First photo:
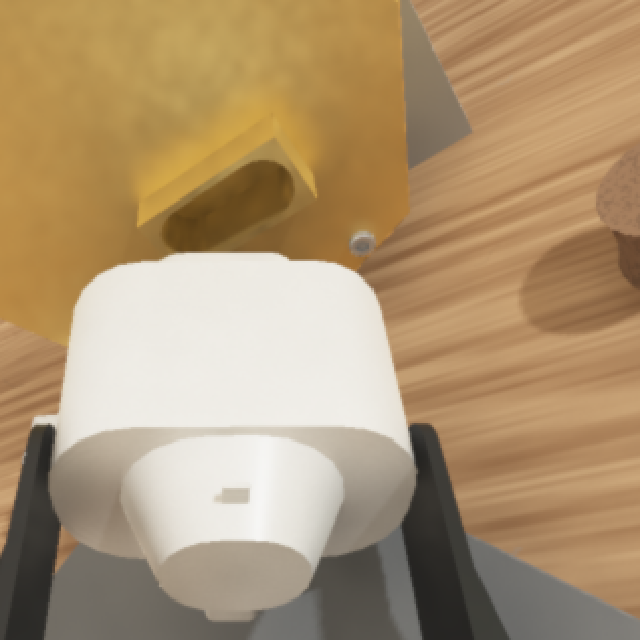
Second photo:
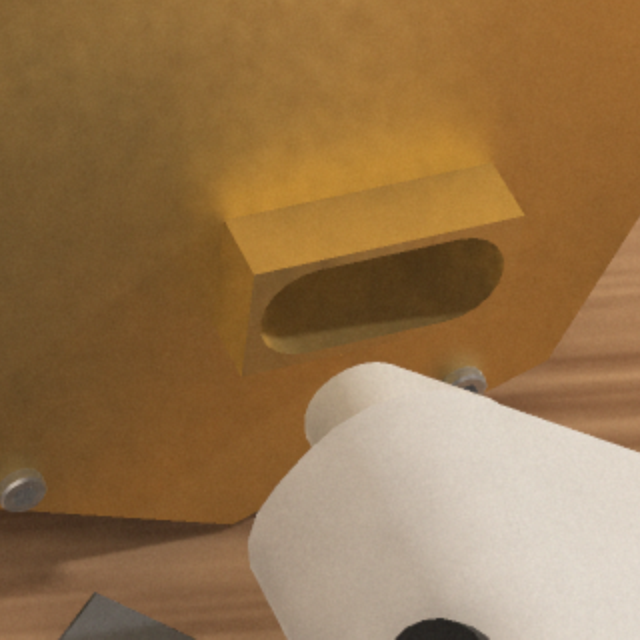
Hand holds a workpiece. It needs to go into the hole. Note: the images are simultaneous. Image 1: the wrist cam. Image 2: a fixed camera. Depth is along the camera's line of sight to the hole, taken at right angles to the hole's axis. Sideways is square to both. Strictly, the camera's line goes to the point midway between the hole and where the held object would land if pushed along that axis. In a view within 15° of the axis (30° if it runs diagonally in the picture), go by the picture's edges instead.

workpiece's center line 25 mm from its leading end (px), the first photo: x=226, y=362
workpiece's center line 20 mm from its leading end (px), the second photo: x=475, y=541
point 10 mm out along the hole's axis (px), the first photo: x=227, y=240
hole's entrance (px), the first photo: x=226, y=213
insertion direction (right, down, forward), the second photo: [-0.37, -0.62, 0.69]

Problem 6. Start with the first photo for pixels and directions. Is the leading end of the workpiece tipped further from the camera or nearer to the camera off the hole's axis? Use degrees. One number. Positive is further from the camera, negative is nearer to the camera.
0
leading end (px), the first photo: x=223, y=280
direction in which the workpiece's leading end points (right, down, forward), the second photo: [-0.37, -0.62, 0.69]

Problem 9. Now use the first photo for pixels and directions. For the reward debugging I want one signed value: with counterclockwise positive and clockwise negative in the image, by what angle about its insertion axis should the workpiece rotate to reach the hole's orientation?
36°

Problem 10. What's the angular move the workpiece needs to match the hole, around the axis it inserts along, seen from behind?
36 degrees counterclockwise
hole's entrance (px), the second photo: x=383, y=296
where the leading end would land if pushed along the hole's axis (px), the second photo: x=352, y=324
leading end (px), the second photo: x=406, y=419
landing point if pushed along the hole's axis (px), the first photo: x=222, y=234

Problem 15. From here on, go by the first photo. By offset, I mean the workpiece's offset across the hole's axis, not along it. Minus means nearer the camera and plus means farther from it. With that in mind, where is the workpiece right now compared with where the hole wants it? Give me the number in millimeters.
+5.0 mm

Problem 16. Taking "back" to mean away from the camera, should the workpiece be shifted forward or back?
forward
